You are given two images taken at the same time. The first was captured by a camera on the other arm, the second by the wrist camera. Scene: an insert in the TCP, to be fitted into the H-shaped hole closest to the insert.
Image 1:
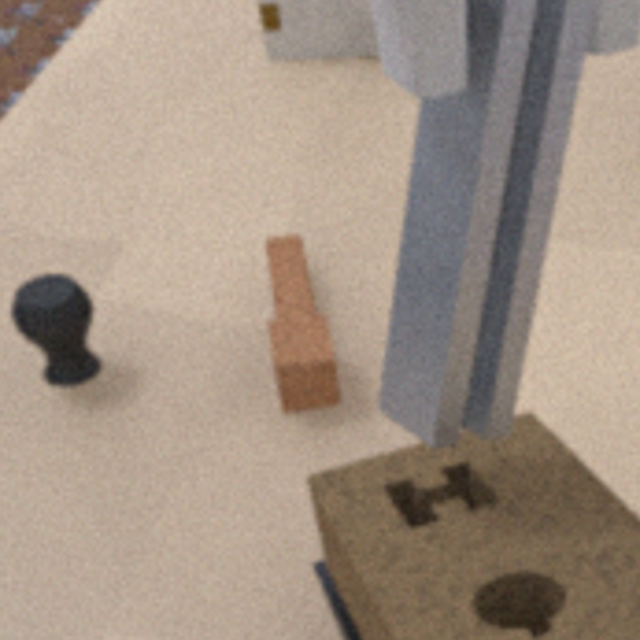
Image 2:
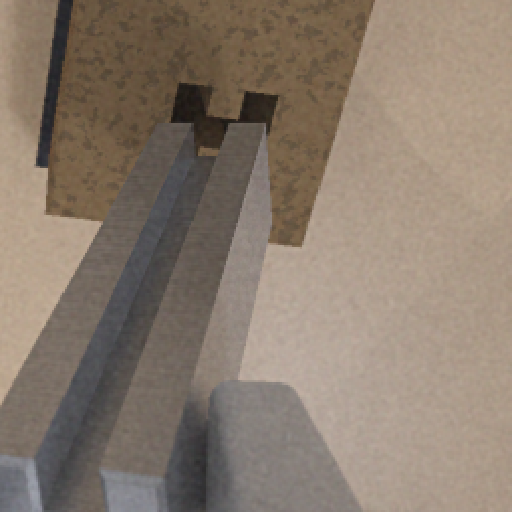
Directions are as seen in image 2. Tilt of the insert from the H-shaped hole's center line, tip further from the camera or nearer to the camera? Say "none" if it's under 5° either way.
Further
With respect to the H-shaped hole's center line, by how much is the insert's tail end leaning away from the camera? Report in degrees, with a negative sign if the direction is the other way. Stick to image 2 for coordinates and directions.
-8
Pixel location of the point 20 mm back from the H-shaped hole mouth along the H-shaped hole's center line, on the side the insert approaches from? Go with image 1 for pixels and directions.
[425, 402]
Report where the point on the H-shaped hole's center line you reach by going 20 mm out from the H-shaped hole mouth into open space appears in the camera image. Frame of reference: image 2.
[235, 190]
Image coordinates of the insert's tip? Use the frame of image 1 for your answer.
[442, 425]
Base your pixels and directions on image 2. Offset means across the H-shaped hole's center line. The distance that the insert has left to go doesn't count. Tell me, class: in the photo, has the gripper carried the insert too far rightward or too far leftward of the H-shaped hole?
It has carried it too far leftward.
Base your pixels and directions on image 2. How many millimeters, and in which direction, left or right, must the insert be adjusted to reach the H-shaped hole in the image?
2.3 mm, right
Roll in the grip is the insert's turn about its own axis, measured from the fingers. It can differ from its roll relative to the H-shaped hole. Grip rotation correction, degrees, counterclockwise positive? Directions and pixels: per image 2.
-10°
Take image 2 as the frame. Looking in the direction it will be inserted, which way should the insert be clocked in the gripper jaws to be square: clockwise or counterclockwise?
Clockwise
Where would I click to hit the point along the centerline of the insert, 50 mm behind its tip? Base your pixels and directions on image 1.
[488, 156]
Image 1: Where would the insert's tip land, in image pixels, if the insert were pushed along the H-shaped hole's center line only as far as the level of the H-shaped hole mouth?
[452, 490]
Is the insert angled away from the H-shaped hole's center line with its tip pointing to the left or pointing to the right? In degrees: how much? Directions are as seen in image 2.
Right, 15°
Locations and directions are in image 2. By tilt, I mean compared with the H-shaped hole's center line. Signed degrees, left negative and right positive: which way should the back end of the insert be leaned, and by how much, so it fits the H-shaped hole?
+15°
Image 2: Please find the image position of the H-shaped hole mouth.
[218, 133]
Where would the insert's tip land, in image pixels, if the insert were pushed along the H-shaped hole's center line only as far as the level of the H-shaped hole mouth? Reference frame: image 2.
[205, 131]
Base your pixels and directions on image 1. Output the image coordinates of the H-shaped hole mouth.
[440, 493]
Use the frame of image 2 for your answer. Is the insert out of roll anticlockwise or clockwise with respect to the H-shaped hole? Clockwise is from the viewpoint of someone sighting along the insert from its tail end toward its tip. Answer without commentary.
Anticlockwise
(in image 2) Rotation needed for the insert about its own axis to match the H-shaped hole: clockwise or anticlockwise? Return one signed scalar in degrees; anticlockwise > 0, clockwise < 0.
-16
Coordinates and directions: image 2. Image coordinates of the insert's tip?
[215, 170]
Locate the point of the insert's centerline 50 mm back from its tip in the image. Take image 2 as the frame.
[149, 348]
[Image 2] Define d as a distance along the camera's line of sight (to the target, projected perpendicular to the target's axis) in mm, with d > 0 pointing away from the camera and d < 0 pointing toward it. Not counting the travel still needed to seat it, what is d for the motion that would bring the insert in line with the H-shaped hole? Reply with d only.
1.1
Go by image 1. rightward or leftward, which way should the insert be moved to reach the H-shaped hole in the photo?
leftward
